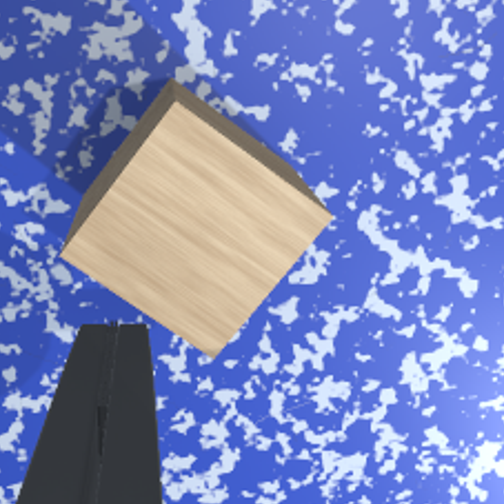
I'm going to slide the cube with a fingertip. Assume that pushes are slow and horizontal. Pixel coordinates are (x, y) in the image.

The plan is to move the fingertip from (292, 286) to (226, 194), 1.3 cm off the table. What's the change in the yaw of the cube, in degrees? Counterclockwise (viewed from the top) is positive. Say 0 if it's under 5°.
20
